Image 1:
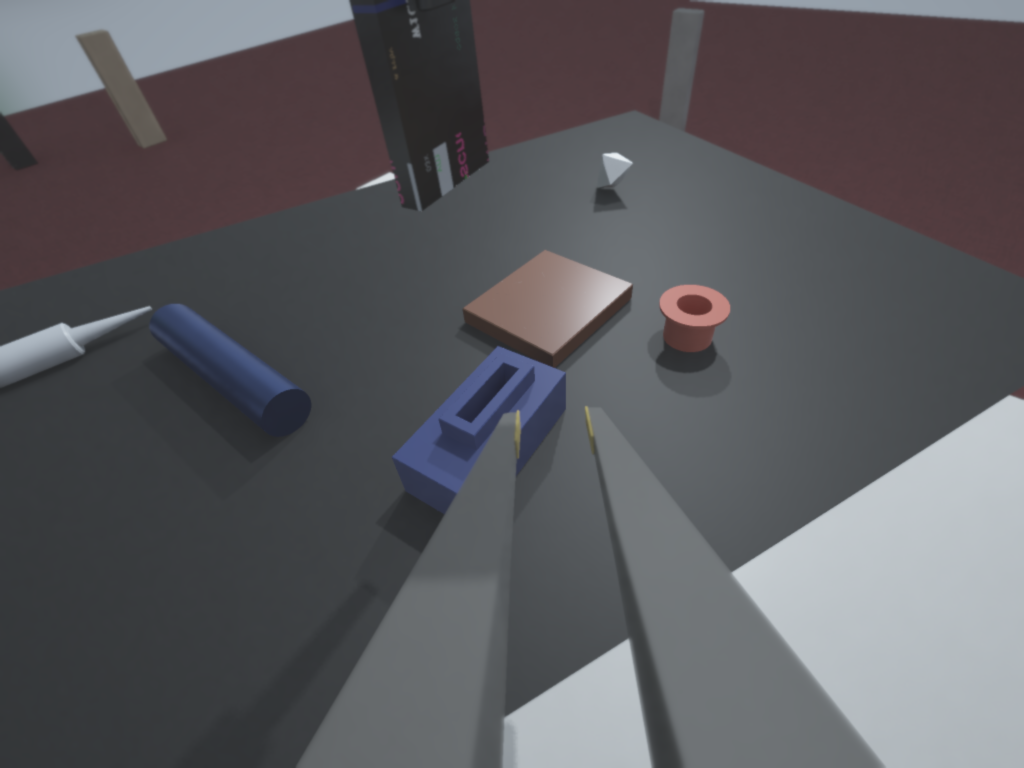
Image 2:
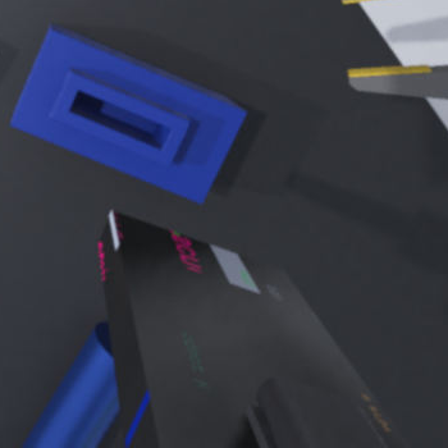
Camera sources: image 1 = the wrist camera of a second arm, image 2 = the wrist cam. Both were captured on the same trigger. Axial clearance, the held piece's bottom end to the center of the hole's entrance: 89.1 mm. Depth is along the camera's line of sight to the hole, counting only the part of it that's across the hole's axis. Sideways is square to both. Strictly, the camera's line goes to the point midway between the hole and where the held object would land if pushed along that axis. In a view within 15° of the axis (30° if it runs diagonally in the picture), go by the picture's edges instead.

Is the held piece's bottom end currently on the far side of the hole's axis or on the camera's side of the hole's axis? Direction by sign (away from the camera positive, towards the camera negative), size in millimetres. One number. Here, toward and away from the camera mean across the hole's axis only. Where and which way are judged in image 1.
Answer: -1.9
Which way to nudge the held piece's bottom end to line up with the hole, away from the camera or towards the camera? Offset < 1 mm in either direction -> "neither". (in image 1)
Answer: Away
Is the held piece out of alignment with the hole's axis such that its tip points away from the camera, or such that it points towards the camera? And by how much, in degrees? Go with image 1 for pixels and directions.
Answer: 1° towards
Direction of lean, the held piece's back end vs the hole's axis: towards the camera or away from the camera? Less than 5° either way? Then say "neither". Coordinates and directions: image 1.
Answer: neither
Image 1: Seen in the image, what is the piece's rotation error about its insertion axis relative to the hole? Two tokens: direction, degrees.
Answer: anticlockwise 3
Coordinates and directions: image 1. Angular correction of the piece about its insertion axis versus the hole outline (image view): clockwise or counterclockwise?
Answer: clockwise
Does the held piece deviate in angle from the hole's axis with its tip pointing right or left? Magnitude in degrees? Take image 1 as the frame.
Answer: 1° right
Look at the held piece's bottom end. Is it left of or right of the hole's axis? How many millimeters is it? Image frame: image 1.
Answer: 2.2 mm left
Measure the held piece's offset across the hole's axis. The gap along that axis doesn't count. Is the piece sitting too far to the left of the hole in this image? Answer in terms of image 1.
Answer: Yes
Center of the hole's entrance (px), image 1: (488, 391)
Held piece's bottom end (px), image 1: (448, 183)
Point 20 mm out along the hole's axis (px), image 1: (482, 355)
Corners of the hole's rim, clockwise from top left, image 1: (503, 362), (518, 368), (471, 422), (455, 415)
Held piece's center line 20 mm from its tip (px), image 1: (434, 107)
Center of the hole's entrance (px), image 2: (120, 120)
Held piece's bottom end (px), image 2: (190, 256)
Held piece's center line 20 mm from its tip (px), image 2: (221, 326)
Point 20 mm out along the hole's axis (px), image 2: (128, 137)
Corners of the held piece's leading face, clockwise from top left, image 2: (111, 209), (283, 269), (267, 302), (97, 242)
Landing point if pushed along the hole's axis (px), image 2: (128, 124)
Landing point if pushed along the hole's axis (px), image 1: (483, 395)
